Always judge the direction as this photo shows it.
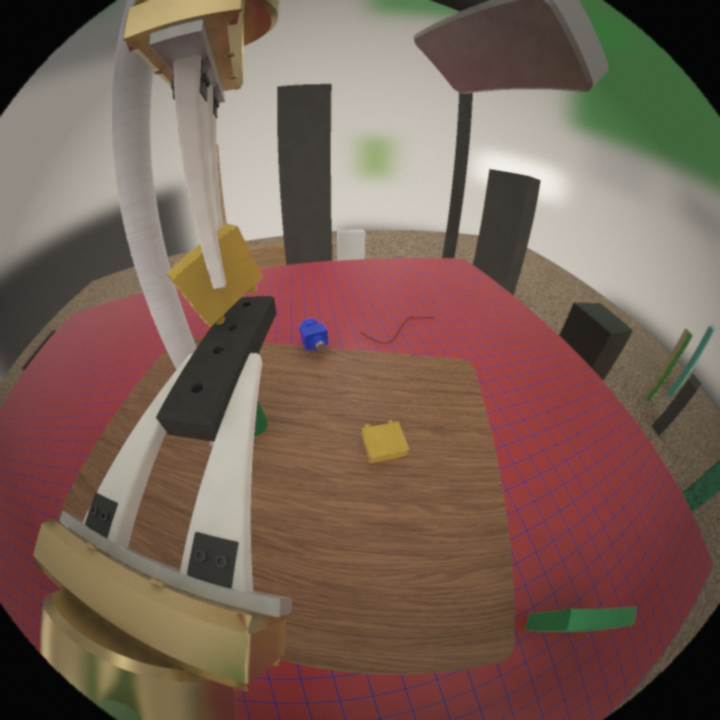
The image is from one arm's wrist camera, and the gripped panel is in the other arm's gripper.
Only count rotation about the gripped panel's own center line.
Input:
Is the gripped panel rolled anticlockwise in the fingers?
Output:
Yes
